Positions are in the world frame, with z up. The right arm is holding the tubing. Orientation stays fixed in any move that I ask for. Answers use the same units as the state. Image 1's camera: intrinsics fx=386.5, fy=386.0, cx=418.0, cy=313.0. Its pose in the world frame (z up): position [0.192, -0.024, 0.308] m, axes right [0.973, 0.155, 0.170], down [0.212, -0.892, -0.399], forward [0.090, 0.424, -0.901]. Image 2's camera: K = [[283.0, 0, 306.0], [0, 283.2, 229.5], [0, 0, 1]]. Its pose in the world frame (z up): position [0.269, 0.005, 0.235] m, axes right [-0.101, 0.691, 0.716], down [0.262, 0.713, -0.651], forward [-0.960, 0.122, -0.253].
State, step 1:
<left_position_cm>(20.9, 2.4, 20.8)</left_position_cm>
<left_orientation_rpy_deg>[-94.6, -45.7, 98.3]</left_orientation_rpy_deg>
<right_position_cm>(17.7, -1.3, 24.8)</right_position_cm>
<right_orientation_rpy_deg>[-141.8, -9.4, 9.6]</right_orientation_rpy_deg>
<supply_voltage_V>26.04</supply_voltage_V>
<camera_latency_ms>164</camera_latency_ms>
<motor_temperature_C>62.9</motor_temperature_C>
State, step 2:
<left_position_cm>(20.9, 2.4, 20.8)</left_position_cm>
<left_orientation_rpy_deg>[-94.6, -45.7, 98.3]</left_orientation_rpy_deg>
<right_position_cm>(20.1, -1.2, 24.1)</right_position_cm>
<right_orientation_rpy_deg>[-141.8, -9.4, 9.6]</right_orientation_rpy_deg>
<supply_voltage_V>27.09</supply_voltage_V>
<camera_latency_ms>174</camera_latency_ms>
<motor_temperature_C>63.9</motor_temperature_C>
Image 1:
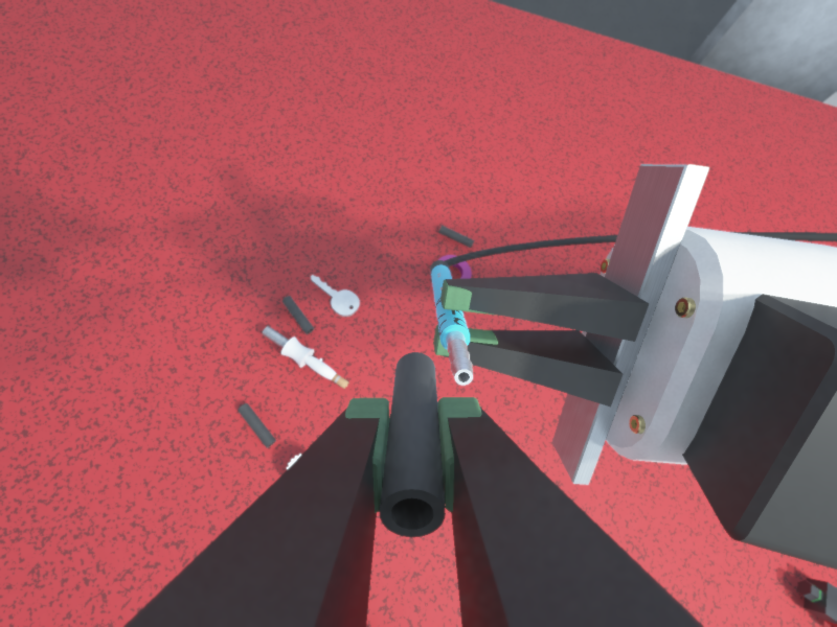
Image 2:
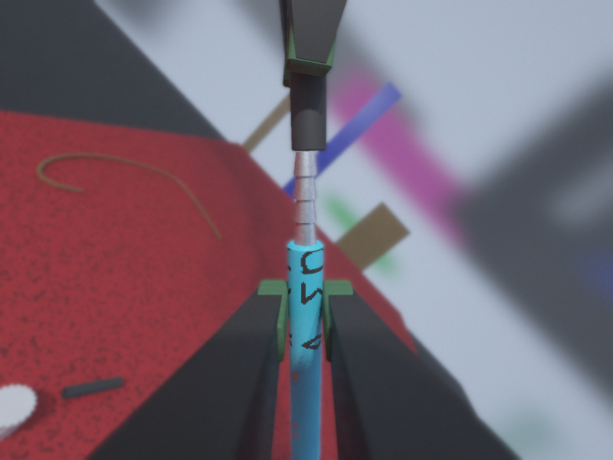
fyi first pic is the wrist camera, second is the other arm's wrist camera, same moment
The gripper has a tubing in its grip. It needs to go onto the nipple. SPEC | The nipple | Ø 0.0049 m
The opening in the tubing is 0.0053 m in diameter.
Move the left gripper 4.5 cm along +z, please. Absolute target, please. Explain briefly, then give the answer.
Now at (20.9, 2.4, 20.8)
Move by (0.0, 0.0, 4.5)
x: 20.9 + 0.0 = 20.9
y: 2.4 + 0.0 = 2.4
z: 20.8 + 4.5 = 25.3
Final answer: (20.9, 2.4, 25.3)
